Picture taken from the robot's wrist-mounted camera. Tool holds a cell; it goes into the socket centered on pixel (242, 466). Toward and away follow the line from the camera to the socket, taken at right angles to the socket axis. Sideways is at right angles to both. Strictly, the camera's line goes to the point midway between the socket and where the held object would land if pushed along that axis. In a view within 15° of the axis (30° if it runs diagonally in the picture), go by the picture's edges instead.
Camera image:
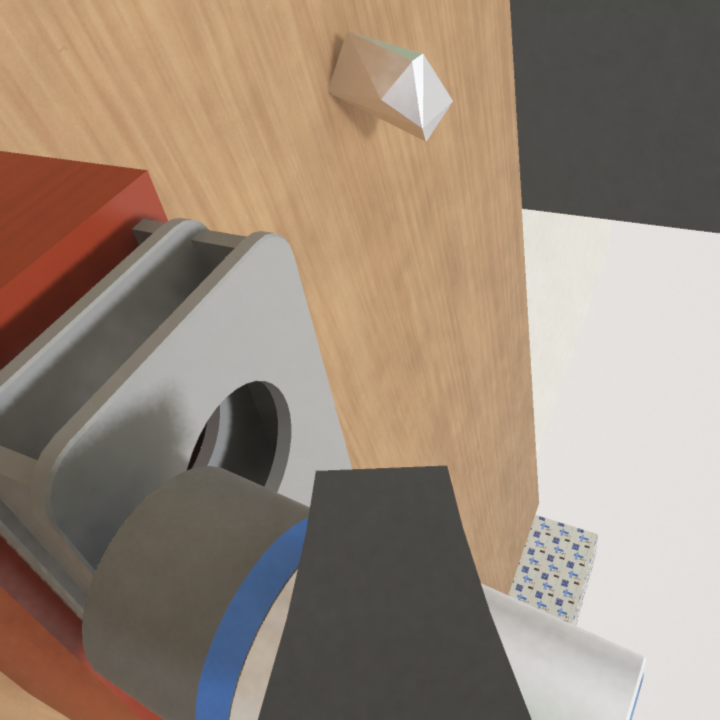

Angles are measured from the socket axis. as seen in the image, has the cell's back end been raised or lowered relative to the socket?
it's been lowered.
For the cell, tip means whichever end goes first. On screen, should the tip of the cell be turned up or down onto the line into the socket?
down
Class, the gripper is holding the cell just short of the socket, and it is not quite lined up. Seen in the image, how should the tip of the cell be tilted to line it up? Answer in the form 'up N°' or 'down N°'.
down 4°
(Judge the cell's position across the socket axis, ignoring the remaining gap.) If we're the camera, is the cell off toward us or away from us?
toward us
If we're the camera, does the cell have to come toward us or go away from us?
away from us
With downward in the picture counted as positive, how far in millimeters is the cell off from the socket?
+16 mm
